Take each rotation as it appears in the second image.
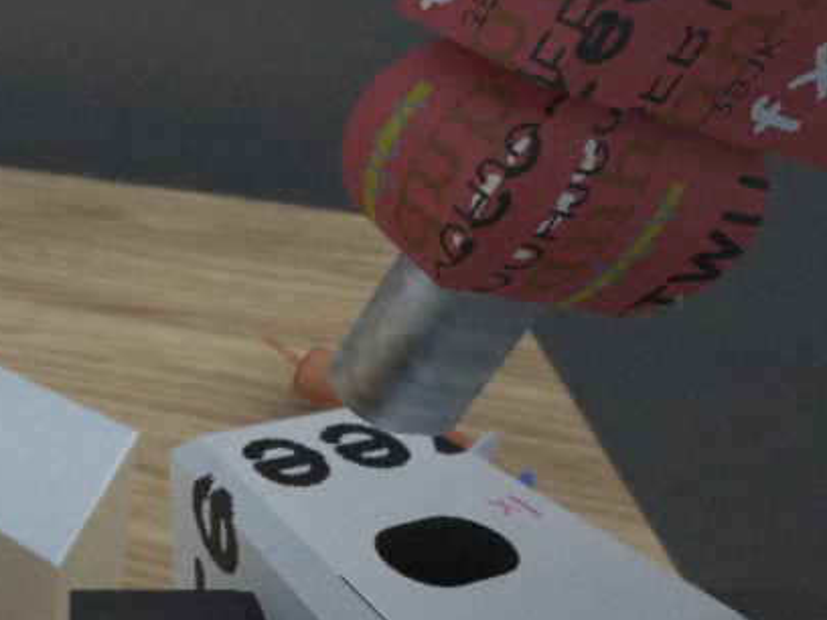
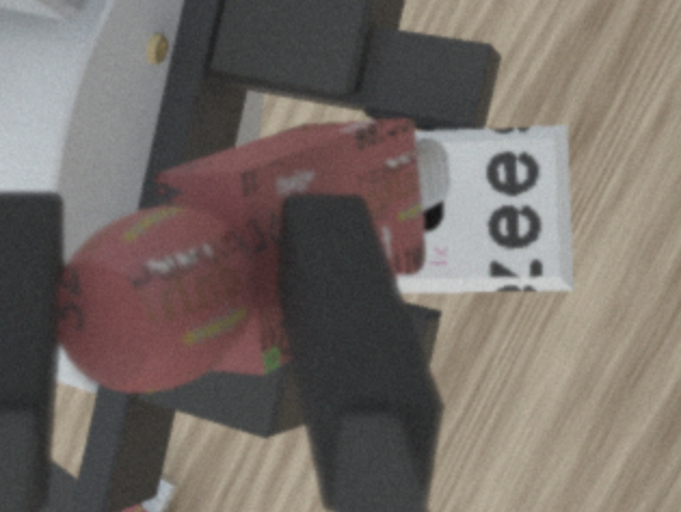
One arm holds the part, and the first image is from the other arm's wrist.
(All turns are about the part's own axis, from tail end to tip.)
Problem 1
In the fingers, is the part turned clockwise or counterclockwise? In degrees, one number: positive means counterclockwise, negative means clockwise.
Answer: 10
